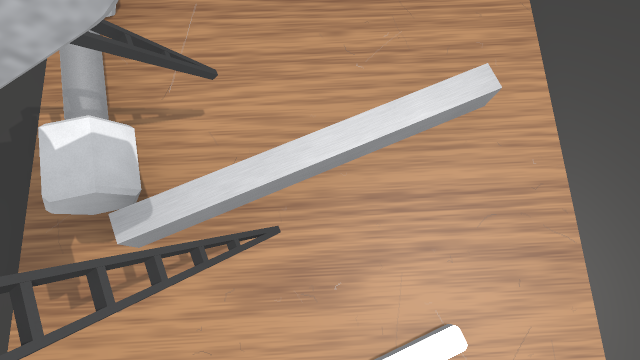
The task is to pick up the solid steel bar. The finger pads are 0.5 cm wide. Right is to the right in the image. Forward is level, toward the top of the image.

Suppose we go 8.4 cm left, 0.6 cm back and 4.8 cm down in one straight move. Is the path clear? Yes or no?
No
